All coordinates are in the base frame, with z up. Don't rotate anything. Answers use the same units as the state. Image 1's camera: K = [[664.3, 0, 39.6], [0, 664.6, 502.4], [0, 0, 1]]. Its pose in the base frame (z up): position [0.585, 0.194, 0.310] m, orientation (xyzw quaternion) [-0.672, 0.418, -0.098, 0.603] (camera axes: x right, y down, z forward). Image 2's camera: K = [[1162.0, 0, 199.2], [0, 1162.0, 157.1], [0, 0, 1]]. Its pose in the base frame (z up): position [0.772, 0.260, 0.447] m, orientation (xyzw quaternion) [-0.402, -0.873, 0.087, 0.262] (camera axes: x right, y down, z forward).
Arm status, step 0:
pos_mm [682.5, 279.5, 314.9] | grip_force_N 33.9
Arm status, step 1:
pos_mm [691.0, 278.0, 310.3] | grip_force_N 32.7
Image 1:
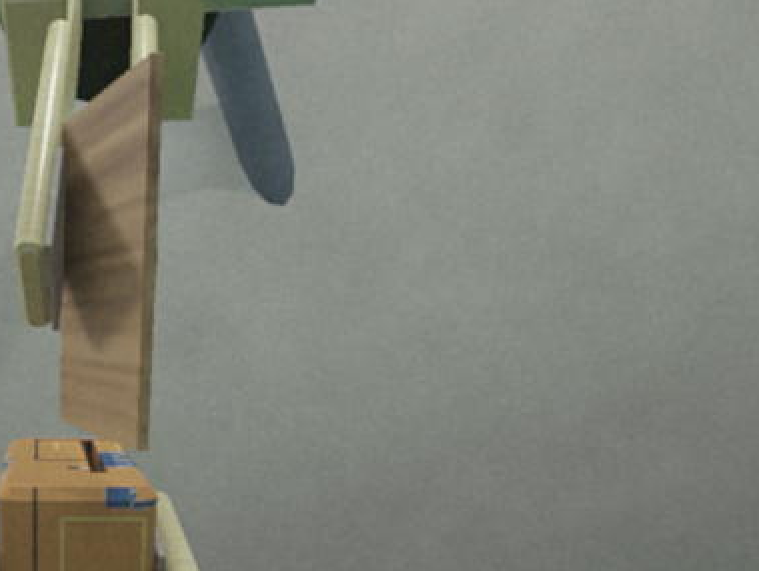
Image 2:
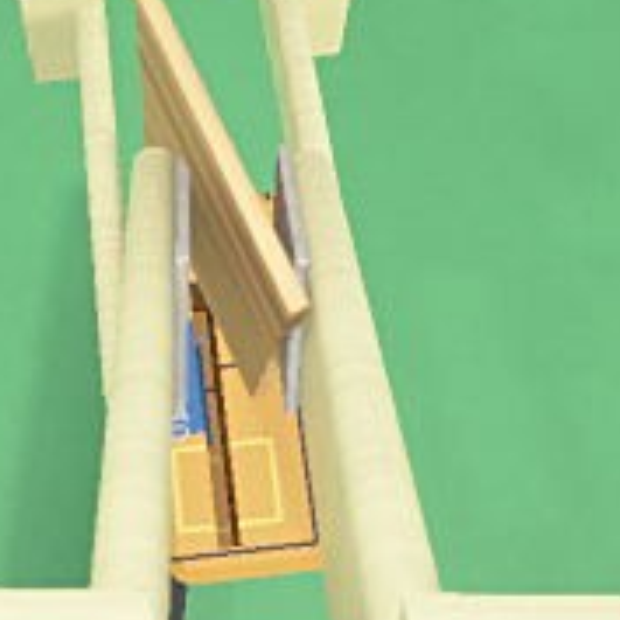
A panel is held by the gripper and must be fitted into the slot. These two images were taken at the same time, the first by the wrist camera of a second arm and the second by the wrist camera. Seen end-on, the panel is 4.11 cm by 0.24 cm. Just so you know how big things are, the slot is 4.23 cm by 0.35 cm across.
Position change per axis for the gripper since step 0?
[8.5, -1.5, -4.6]
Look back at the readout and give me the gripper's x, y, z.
[691.0, 278.0, 310.3]
